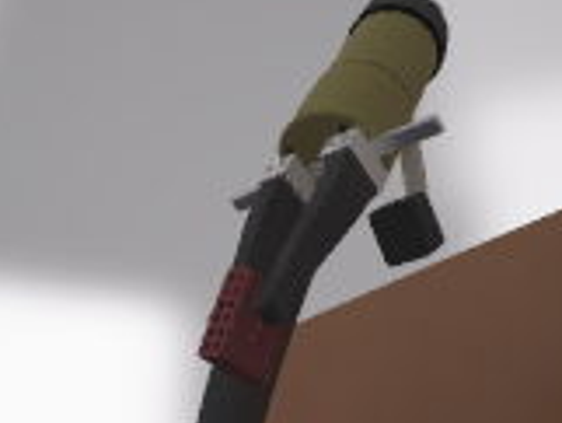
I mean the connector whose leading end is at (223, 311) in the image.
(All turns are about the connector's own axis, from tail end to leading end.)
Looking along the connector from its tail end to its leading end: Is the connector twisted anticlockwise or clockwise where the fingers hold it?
Anticlockwise
